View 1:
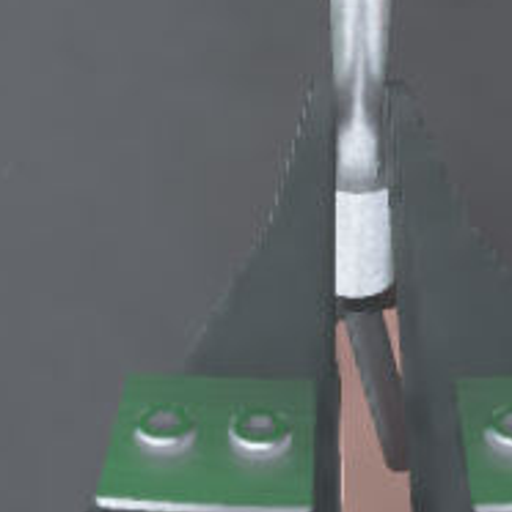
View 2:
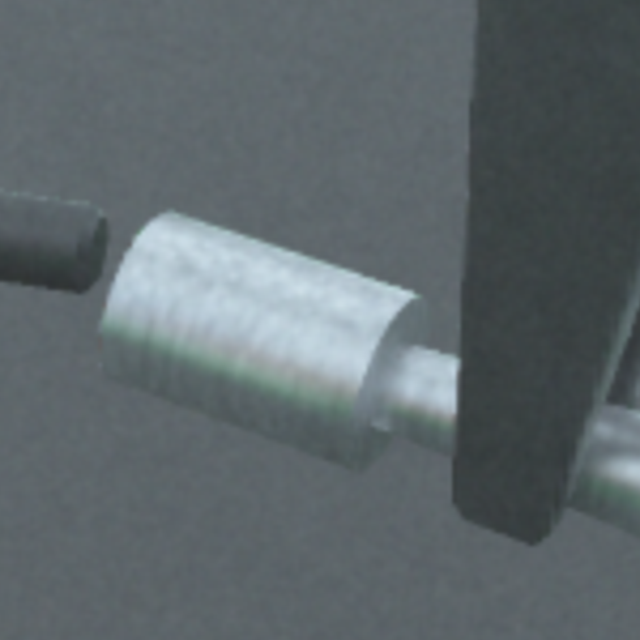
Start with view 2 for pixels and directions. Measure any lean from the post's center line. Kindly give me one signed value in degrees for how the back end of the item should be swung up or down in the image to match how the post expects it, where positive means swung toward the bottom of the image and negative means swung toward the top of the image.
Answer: -10°

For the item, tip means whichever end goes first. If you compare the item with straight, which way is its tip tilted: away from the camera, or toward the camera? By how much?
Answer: Away from the camera, 9 degrees

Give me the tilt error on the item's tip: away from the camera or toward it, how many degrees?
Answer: Away from the camera, 9°

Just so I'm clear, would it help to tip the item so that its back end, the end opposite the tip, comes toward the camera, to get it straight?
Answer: No

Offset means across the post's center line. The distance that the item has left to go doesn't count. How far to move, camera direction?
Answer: 1.9 mm toward the camera.

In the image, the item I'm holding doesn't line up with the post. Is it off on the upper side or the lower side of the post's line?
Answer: lower

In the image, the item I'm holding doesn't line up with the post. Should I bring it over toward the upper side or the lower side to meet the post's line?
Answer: upper

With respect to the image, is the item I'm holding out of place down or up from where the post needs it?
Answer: down
